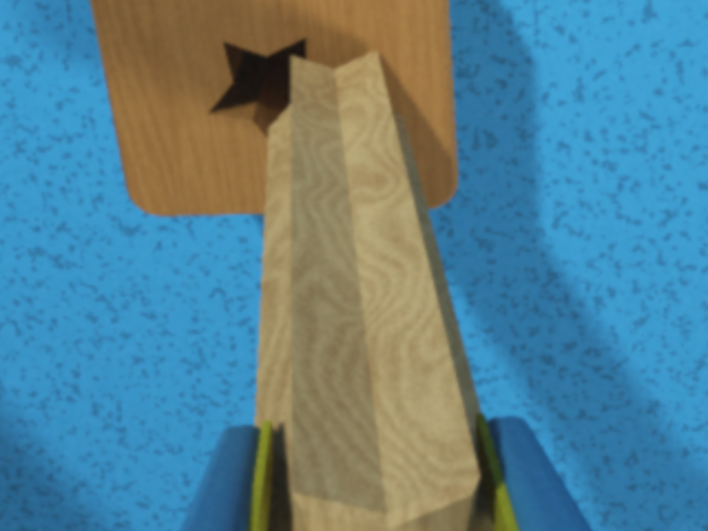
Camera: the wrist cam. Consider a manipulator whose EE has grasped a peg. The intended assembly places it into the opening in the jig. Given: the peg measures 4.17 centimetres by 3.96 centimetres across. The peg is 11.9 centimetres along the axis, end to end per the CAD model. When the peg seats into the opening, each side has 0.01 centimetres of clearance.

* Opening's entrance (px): (271, 91)
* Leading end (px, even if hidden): (335, 102)
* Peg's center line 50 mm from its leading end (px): (349, 224)
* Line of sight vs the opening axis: 33°
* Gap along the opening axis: 3 mm
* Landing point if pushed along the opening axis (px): (336, 97)
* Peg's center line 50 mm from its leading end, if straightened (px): (321, 221)
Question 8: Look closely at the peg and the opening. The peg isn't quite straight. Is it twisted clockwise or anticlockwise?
clockwise
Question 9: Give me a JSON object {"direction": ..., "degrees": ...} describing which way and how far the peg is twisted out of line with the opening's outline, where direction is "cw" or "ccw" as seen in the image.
{"direction": "cw", "degrees": 3}
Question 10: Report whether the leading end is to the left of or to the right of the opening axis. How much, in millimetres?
Right, 20 mm
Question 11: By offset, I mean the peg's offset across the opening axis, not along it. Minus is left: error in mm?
20 mm
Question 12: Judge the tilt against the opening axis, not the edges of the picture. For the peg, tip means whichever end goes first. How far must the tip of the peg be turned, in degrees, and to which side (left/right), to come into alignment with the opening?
7 degrees, right
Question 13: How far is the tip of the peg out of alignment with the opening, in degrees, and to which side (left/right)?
7 degrees, left
